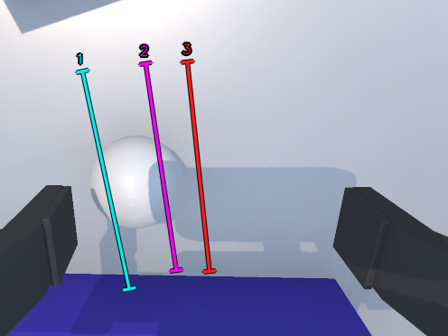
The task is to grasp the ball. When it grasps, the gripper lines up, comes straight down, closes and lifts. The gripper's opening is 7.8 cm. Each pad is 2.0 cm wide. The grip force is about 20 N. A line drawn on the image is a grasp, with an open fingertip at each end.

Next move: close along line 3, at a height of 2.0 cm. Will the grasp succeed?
No
